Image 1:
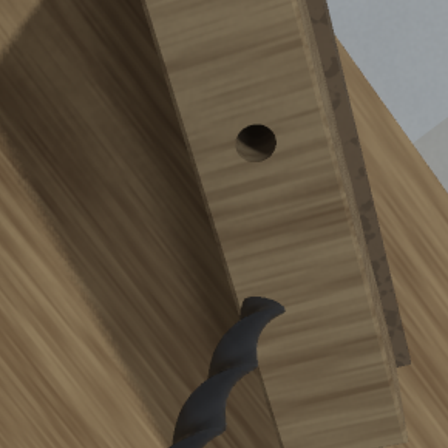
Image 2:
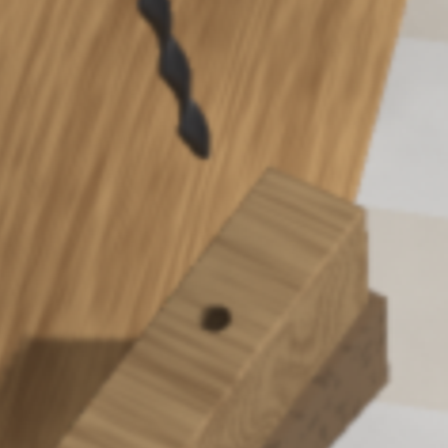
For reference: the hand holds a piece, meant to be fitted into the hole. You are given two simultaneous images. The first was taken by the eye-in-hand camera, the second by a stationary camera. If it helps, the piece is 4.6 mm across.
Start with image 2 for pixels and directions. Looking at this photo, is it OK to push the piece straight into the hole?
Not yet. Tilt the piece's back end 10° right and 11° closer to the camera, pivoting on its leading end. Shift the piece 1 mm farther from the camera. Then slide it straight in.
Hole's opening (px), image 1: (255, 143)
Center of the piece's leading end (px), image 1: (264, 306)
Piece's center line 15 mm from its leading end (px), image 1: (224, 379)
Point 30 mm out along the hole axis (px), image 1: (256, 246)
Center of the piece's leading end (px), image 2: (200, 151)
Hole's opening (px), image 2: (214, 318)
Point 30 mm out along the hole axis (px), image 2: (204, 199)
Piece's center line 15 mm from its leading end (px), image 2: (175, 72)
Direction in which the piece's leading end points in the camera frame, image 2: [0.31, 0.62, 0.72]
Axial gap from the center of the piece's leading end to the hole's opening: 42 mm
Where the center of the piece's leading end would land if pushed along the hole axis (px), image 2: (215, 324)
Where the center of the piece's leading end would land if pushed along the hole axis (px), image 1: (262, 148)
